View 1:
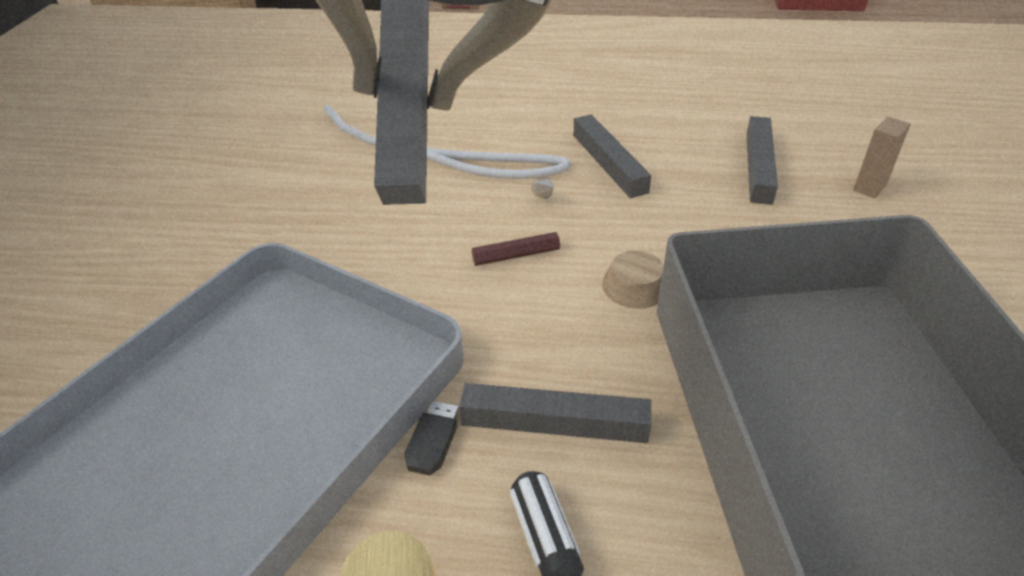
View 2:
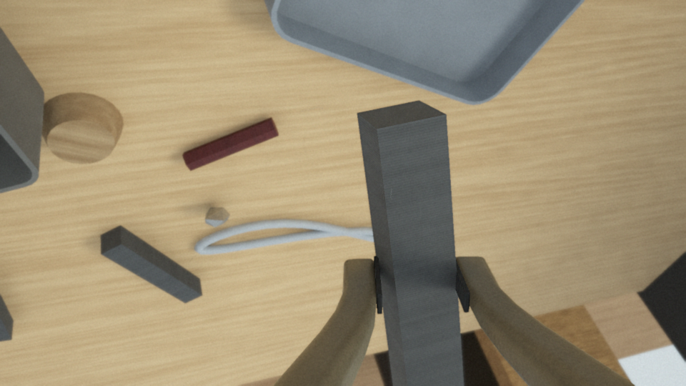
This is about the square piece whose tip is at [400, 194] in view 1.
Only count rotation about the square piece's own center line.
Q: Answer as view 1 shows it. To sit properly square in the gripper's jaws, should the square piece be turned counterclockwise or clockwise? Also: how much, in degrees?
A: Clockwise, 15 deg
